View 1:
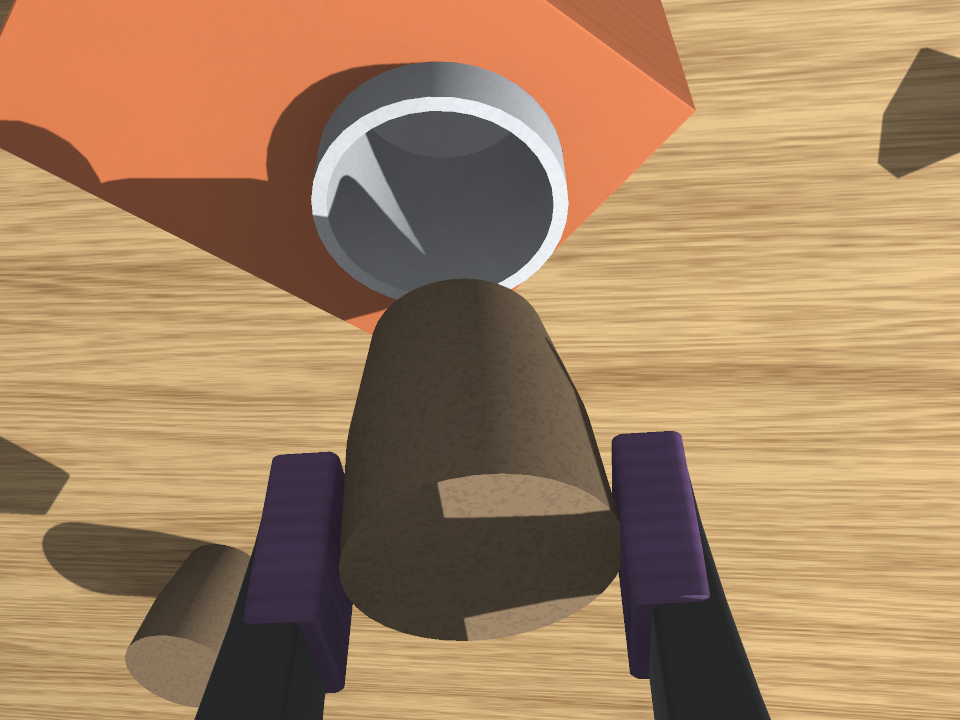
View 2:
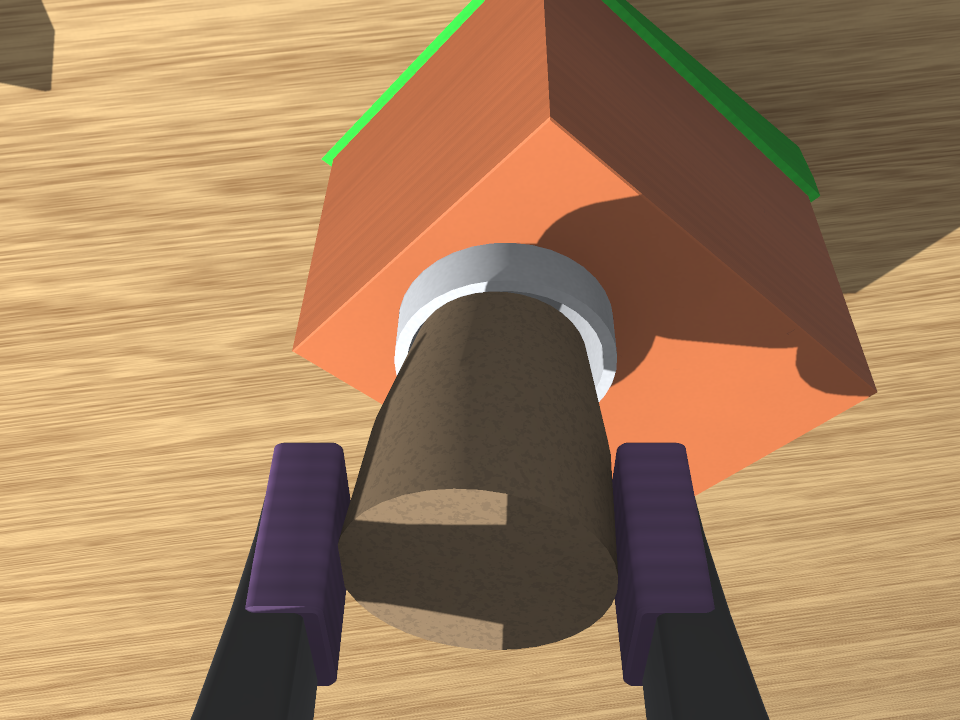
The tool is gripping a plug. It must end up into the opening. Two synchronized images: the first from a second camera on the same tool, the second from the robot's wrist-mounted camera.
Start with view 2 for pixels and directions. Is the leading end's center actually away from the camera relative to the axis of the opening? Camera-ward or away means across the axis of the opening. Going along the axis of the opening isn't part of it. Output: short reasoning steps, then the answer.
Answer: View 2: leading end at [501, 356], opening at [505, 365]
View 1: leading end at [458, 345], opening at [440, 210]
Let g be the gap along the axis, d the offset away from view 2's camera, and s the offset to the right in view 2
s ≈ -0.7 mm
In view 2 it looks -1.3 mm out along the axis: 0.71 g + 0.71 d = -1.3
In view 1 it looks 19.4 mm out along the axis: 0.6 g - 0.8 d + 0.12 s = 19.4
Solving: g = 12.9 mm, d = -14.7 mm
Answer: no

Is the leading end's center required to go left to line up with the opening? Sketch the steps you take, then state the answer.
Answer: Leading end at [501, 356], opening at [505, 365]
Gap along the axis ≈ 12.9 mm
Pushed straight in, it lands at [501, 298]
Its miss has a component of 4.3 px left
Scale that way ≈ 6.17 px/mm
Offset = 4.3 / 6.17 = 0.7 mm
Answer: no
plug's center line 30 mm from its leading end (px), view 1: [477, 509]
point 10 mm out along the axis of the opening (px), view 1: [439, 254]
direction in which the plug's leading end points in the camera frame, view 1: [-0.10, -0.70, 0.71]
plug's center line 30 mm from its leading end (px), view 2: [481, 521]
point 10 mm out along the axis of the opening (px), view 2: [505, 409]
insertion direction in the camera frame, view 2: [0.02, -0.71, 0.71]
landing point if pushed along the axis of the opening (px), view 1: [457, 287]
